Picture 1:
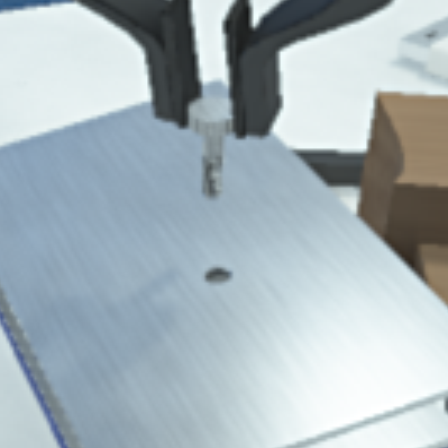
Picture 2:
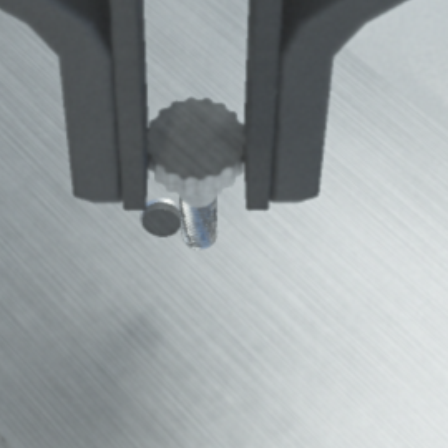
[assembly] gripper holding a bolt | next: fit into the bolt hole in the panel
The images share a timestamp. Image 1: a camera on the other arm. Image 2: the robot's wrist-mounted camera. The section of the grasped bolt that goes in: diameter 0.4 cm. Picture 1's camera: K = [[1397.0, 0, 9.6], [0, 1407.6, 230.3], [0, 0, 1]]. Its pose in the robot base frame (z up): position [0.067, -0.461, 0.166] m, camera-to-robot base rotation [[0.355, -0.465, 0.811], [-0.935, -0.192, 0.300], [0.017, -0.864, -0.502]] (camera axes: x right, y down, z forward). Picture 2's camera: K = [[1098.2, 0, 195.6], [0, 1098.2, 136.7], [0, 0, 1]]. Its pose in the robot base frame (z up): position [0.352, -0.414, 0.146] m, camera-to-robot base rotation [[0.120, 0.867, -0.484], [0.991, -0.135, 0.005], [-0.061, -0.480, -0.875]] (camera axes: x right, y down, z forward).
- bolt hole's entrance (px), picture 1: [217, 274]
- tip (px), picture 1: [212, 193]
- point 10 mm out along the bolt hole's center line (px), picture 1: [212, 232]
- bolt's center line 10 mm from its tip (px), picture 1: [213, 149]
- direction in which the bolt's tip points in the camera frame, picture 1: [0.06, 0.83, 0.56]
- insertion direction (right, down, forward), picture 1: [0.18, 0.82, 0.54]
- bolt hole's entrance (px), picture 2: [162, 217]
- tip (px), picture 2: [199, 235]
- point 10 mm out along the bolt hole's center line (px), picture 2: [167, 170]
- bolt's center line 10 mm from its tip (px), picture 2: [197, 186]
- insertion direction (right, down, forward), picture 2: [-0.09, 0.60, 0.80]
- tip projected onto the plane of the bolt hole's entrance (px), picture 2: [190, 288]
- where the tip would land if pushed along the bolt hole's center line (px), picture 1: [218, 244]
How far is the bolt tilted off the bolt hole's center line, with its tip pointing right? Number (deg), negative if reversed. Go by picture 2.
6
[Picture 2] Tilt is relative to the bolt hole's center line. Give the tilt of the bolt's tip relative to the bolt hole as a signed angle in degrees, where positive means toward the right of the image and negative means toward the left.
+6°
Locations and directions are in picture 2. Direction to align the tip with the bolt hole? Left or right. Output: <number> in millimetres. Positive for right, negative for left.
-5
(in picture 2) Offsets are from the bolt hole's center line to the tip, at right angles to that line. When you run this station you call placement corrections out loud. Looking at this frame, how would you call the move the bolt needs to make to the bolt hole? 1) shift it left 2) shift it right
1
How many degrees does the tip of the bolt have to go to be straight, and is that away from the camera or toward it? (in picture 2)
3°, toward the camera
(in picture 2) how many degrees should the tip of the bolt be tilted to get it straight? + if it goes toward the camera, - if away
+3°
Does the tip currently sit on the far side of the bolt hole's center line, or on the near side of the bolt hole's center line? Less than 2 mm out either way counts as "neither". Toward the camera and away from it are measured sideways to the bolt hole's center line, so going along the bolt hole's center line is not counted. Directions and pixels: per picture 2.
near side
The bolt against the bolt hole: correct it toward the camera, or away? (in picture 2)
away
